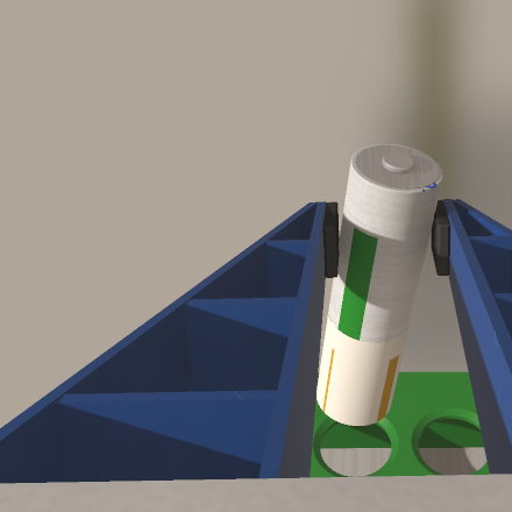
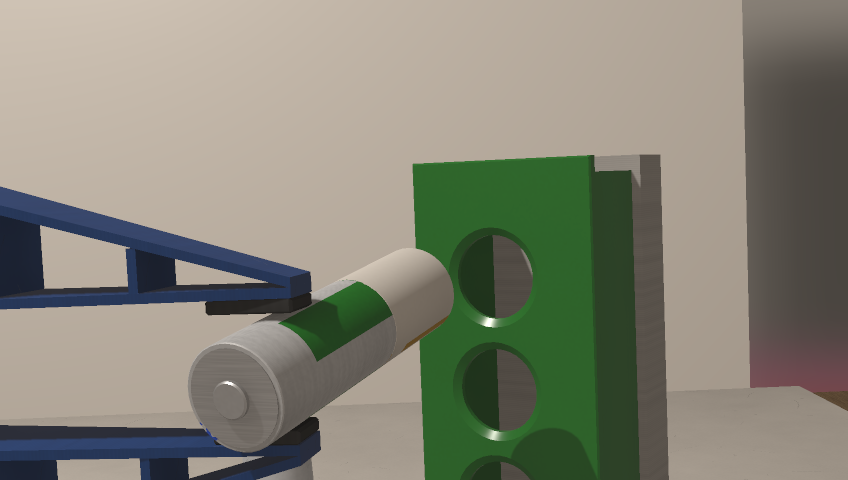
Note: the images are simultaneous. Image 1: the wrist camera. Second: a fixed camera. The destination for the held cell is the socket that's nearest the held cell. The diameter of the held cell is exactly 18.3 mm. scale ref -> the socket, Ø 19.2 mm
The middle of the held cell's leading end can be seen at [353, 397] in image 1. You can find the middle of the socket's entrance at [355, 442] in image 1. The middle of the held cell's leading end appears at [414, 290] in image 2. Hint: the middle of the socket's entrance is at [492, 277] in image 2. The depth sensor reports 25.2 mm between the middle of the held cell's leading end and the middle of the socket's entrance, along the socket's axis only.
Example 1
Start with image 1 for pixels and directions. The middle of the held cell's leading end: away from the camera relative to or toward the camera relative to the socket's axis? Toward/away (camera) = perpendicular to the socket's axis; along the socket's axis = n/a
Toward

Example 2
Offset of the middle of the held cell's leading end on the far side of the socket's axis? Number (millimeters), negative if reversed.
-5.1

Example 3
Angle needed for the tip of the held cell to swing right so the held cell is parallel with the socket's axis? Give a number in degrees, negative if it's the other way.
9

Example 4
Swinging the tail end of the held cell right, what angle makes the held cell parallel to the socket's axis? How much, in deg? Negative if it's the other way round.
-9

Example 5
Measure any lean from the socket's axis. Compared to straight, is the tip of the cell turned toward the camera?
Yes

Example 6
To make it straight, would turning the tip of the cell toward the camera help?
No

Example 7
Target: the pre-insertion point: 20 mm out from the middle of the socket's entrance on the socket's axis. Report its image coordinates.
[353, 394]

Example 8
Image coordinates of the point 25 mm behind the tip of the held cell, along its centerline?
[368, 319]

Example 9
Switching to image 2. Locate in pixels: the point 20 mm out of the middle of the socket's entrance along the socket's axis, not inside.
[448, 286]

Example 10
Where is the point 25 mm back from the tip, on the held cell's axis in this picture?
[357, 324]

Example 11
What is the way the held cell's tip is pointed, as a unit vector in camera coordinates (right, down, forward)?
[0.43, -0.22, 0.87]

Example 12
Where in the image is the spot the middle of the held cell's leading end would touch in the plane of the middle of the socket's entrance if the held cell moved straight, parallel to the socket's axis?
[472, 278]

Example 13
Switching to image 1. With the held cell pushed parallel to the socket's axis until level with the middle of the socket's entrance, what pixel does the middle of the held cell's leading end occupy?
[356, 459]
